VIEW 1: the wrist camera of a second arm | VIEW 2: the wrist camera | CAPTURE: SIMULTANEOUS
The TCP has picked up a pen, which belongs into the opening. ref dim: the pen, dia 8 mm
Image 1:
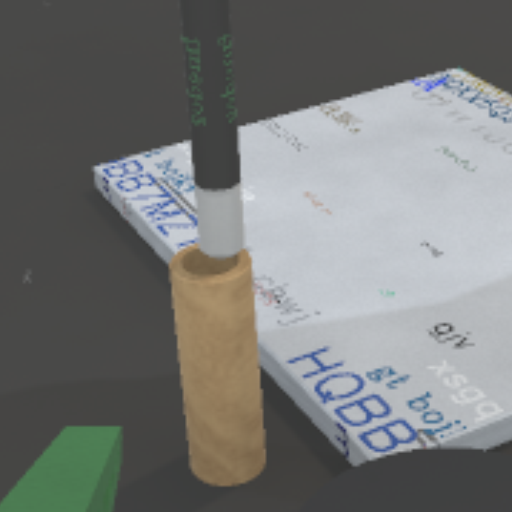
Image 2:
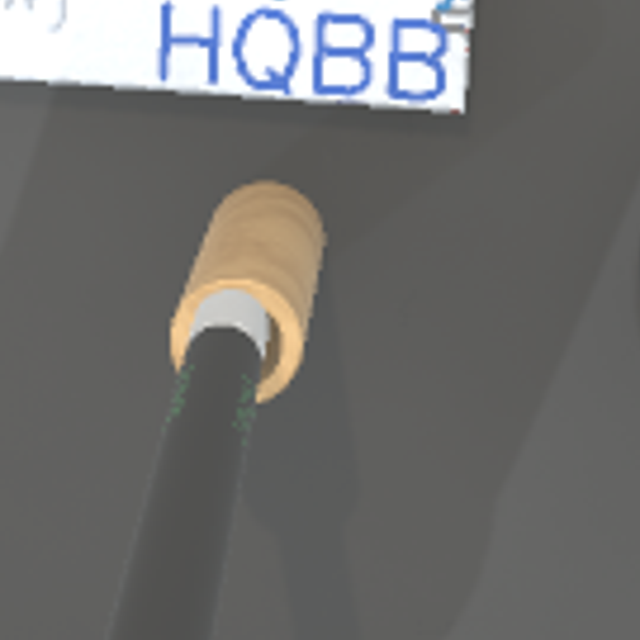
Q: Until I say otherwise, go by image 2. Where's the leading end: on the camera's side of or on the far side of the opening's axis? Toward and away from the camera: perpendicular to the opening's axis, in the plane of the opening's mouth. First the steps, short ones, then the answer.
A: Image 2: leading end at [231, 322], opening at [235, 343]
Image 1: leading end at [222, 249], opening at [210, 260]
Let g be the gap along the axis, d the offset away from image 2's camera, and s the offset to the right in image 2
s ≈ -1.0 mm
In image 2 it looks -2.0 mm out along the axis: 0.31 g + 0.95 d + 0.01 s = -2.0
In image 1 it looks 1.7 mm out along the axis: 0.86 g - 0.09 d - 0.5 s = 1.7
Solving: g = 1.1 mm, d = -2.5 mm
Answer: camera's side
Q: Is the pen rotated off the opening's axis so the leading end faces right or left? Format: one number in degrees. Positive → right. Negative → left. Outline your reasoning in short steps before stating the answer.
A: Leading end at [231, 322]
50 mm back along its center line: [194, 487]
If it were straight, that would be at [181, 487]
The difference has a component of 11.8 px right
At about 11.46 px/mm, that's 11.8 / 11.46 = 1.0 mm
Its tail end leans asin(1.0 / 50) = 1° that way, so its leading end points left
Answer: -1
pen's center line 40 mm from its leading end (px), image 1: [206, 33]
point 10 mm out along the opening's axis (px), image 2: [227, 372]
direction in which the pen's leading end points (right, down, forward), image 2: [0.00, -0.25, 0.97]
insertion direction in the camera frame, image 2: [0.02, -0.25, 0.97]
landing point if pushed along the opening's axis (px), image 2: [232, 319]
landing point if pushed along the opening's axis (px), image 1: [222, 255]
